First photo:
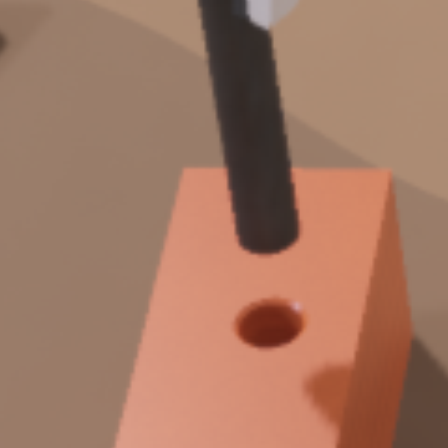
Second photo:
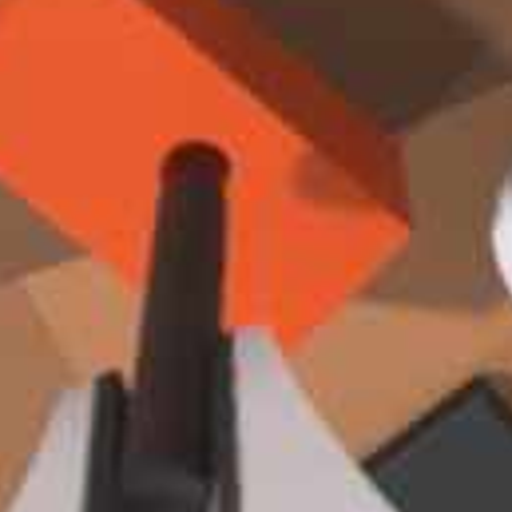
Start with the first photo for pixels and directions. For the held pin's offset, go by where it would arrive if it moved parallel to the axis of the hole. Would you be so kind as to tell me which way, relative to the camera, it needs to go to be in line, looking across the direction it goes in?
Toward the camera

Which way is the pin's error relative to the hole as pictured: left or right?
Right

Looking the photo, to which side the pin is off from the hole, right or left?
Right

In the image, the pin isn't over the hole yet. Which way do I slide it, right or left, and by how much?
Left, 1.2 mm
